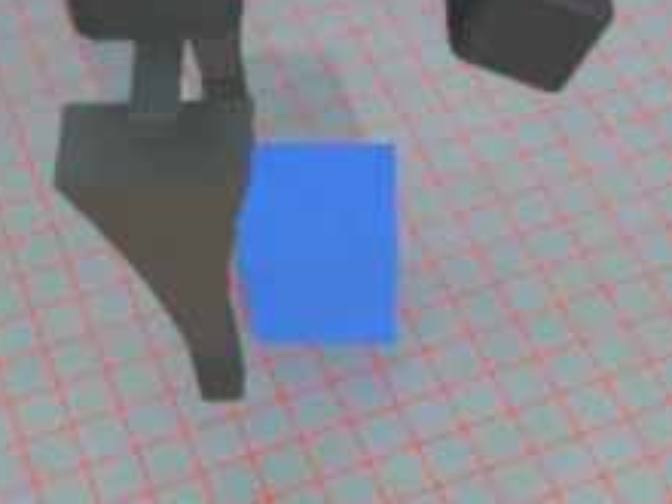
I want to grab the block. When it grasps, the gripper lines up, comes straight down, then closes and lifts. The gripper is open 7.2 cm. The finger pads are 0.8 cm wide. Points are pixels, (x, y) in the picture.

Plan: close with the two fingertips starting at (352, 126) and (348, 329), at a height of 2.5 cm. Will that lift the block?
Yes.
